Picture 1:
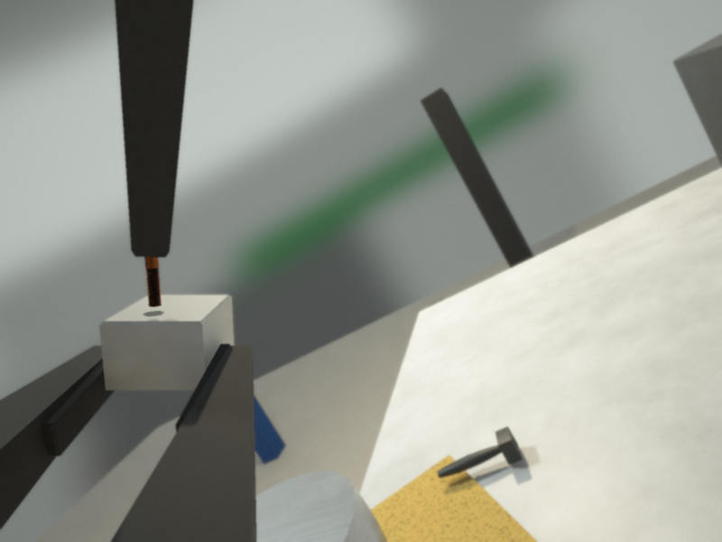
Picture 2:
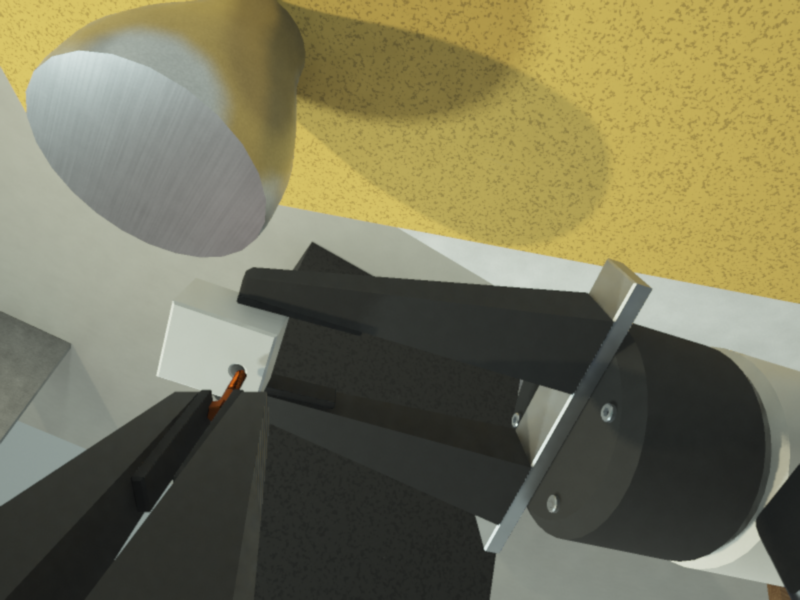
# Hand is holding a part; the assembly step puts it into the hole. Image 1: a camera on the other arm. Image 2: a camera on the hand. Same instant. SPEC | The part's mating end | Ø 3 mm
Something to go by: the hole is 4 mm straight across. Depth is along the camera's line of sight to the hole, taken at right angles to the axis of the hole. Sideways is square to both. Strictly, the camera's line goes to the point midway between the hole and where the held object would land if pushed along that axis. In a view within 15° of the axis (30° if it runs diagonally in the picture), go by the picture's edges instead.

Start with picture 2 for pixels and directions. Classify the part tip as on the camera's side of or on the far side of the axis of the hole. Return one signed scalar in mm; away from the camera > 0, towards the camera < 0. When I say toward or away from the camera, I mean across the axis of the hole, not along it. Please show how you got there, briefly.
Picture 2: tip at [241, 374], hole at [237, 371]
Picture 1: tip at [155, 305], hole at [153, 313]
Let g be the gap along the axis, d the offset away from picture 2's camera, and s the offset to the right in picture 2
s ≈ 1.3 mm
In picture 2 it looks 0.2 mm out along the axis: 0.57 g + 0.82 d - 0.01 s = 0.2
In picture 1 it looks 1.8 mm out along the axis: 0.97 g + 0.14 d - 0.2 s = 1.8
Solving: g = 2.3 mm, d = -1.4 mm
So: -1.4
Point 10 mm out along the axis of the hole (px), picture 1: [150, 271]
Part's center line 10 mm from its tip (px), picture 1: [151, 262]
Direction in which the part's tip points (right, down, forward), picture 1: [0.00, 0.98, 0.19]
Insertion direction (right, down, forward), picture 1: [0.00, 0.98, 0.19]
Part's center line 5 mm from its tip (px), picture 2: [235, 385]
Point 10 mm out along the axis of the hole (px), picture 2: [224, 392]
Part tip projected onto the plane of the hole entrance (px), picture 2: [244, 370]
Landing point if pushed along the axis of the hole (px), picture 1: [155, 315]
